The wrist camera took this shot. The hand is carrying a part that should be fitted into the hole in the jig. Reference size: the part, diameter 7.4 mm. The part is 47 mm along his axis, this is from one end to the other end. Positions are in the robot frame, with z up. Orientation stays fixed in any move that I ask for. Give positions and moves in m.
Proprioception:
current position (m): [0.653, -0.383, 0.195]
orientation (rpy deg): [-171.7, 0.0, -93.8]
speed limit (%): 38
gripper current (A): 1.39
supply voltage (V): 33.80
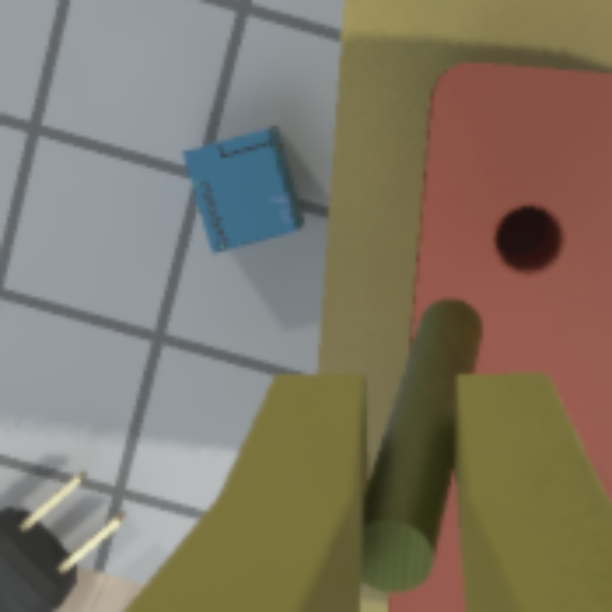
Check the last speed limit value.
38%
